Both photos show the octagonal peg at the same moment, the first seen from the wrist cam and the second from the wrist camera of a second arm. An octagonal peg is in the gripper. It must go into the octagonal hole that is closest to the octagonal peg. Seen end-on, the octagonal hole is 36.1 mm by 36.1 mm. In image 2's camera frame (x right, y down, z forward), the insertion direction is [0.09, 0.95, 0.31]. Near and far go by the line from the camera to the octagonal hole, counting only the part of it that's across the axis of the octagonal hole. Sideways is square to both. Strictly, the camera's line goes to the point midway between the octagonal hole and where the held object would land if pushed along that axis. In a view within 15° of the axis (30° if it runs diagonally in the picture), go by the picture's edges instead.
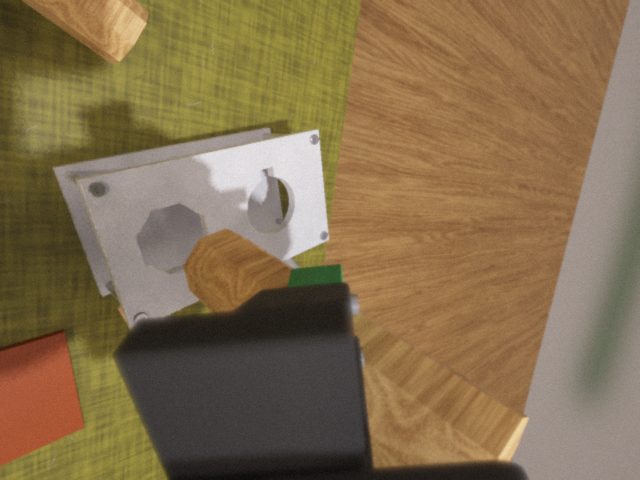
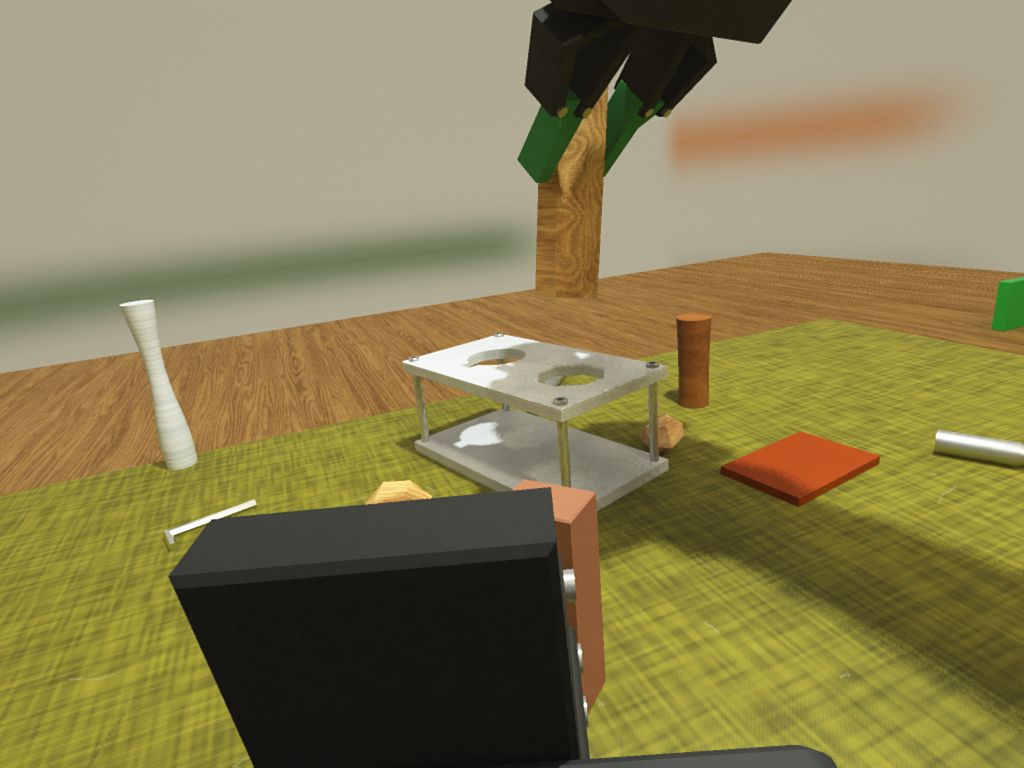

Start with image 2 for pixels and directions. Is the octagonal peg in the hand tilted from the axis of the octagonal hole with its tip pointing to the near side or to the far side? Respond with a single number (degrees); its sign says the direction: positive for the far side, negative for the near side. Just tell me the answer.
-6
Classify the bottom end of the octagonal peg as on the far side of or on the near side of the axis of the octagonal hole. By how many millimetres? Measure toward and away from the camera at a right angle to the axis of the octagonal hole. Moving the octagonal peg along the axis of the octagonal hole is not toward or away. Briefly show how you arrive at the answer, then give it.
Image 2: tip at x=565, y=295, octagonal hole at x=570, y=374
Image 1: tip at x=219, y=263, octagonal hole at x=176, y=239
Let g be the gap along the axis, d the offset away from image 2's camera, and s the offset to the right in image 2
s ≈ 0.3 mm
In image 2 it looks 40.8 mm out along the axis: 0.95 g + 0.3 d = 40.8
In image 1 it looks 21.1 mm out along the axis: 0.45 g + 0.89 d + 0.05 s = 21.1
Solving: g = 42.2 mm, d = 2.4 mm
So: 2.4 mm to the far side
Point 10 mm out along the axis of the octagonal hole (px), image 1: x=184, y=244
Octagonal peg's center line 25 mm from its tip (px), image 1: x=250, y=287
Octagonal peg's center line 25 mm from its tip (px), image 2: x=567, y=245
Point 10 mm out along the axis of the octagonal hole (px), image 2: x=569, y=356
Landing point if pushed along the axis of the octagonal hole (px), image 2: x=570, y=372
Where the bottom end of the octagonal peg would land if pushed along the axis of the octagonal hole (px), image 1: x=180, y=242
